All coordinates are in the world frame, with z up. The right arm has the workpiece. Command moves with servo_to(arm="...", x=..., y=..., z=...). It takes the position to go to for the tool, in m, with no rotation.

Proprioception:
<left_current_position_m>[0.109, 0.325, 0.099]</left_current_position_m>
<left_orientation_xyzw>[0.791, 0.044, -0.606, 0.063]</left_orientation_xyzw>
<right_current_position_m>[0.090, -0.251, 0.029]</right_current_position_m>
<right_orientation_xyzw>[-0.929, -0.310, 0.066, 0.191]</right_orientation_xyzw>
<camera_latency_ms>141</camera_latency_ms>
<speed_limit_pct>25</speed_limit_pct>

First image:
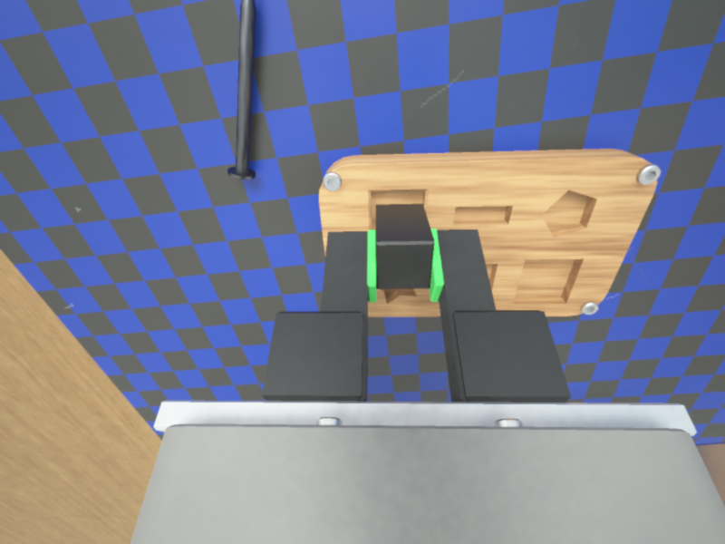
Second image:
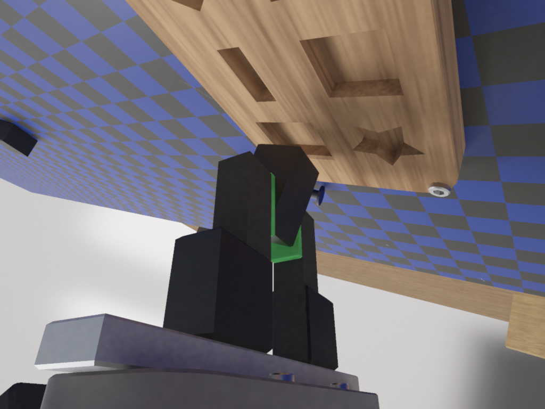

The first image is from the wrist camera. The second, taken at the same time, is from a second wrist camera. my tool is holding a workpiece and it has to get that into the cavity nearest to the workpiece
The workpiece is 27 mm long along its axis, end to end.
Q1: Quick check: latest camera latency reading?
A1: 141 ms
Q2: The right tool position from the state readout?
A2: [0.090, -0.251, 0.029]
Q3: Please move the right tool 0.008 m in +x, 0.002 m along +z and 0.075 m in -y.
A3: servo_to(arm="right", x=0.098, y=-0.326, z=0.031)
